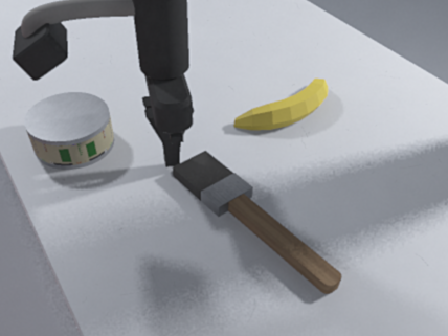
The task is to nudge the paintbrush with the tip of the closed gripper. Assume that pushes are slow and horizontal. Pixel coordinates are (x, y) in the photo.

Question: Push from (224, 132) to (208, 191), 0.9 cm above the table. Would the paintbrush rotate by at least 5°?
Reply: Yes.
